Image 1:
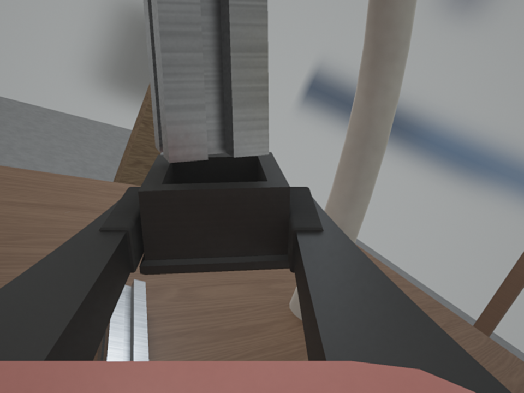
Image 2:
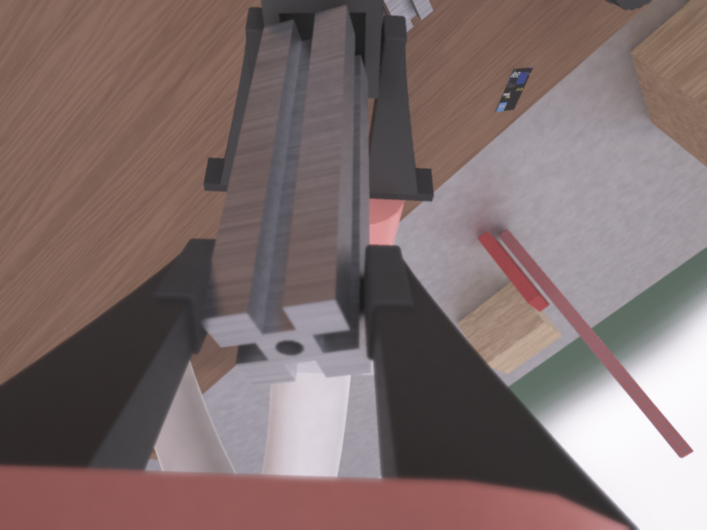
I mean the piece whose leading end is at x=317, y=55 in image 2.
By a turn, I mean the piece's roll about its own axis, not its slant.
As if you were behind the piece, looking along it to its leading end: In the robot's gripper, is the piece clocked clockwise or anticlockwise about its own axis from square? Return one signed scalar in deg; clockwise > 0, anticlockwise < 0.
-18
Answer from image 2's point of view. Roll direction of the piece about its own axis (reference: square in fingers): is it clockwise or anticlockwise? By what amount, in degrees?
anticlockwise, 18 deg
